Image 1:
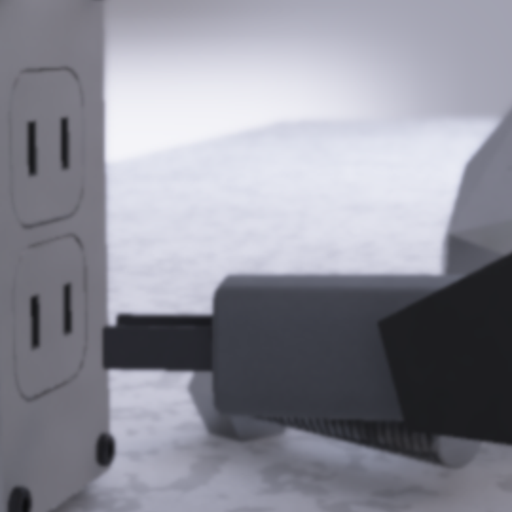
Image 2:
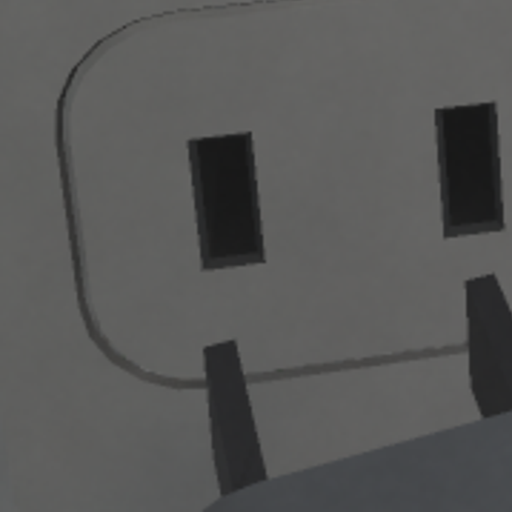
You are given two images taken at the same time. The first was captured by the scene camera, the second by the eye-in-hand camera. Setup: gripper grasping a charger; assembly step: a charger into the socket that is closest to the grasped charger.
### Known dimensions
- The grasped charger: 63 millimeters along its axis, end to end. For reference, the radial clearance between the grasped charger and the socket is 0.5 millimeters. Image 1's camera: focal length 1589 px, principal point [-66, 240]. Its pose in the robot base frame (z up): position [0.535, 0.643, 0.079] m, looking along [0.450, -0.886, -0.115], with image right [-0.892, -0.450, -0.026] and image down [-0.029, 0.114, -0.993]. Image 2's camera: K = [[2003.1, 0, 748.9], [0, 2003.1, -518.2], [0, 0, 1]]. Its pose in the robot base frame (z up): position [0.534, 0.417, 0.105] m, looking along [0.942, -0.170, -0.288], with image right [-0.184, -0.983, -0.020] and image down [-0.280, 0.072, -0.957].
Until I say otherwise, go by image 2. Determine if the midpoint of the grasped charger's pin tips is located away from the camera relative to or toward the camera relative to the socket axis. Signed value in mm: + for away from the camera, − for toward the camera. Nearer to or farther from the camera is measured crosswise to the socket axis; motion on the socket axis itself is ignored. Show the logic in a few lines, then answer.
Image 2: tip at [354, 358], socket at [349, 186]
Image 1: tip at [109, 340], socket at [51, 315]
Let g be the gap along the axis, d the offset away from image 2's camera, and s the offset to the right in image 2
s ≈ 0.3 mm
In image 2 it looks 8.1 mm out along the axis: 0.58 g + 0.82 d = 8.1
In image 1 it looks 8.8 mm out along the axis: 0.92 g + 0.04 d + 0.38 s = 8.8
Solving: g = 9.3 mm, d = 3.3 mm
Answer: 3.3
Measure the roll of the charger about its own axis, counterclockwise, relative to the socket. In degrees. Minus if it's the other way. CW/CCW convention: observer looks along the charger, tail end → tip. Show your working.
Across its tip, its midline runs from [207, 397] to [494, 321]
Matched to the socket, that would run from [207, 400] to [494, 319]
So it's rolled about 1° clockwise
Answer: -1
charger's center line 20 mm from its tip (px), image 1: [245, 342]
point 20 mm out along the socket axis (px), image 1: [178, 322]
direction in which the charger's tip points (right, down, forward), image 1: [-0.96, 0.00, 0.27]
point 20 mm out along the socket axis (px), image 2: [347, 465]
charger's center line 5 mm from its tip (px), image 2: [376, 427]
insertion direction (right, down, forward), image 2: [-0.18, -0.28, 0.94]
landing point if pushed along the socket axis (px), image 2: [355, 239]
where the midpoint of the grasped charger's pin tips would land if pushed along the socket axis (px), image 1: [52, 337]
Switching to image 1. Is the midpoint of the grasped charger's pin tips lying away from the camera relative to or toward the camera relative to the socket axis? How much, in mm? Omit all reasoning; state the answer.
0.6 mm away
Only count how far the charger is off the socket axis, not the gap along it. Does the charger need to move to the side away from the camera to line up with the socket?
No
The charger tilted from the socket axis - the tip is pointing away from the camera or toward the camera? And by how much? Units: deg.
11° toward
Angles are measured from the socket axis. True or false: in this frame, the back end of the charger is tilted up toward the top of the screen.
True
